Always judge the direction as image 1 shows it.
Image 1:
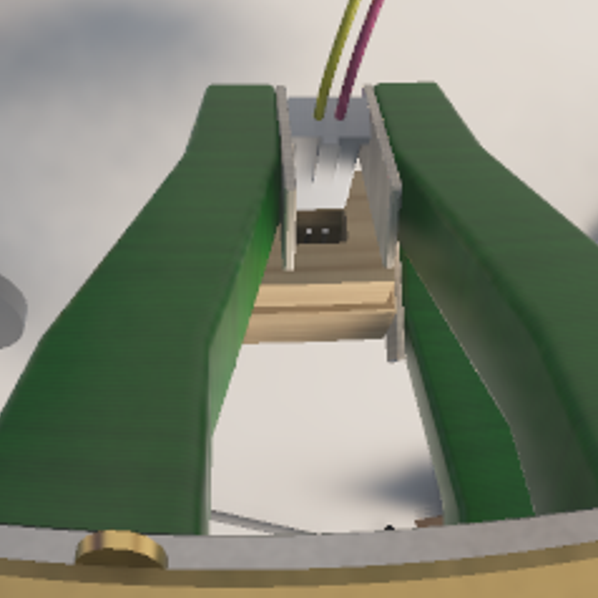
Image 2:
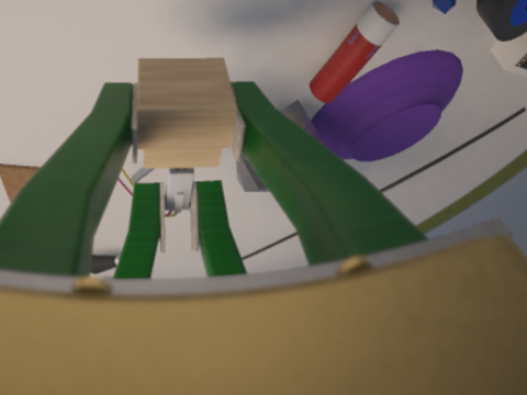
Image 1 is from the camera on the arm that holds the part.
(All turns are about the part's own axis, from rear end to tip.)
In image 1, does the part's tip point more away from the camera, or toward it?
Away

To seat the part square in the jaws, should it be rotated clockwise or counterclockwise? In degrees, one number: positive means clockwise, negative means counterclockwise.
0
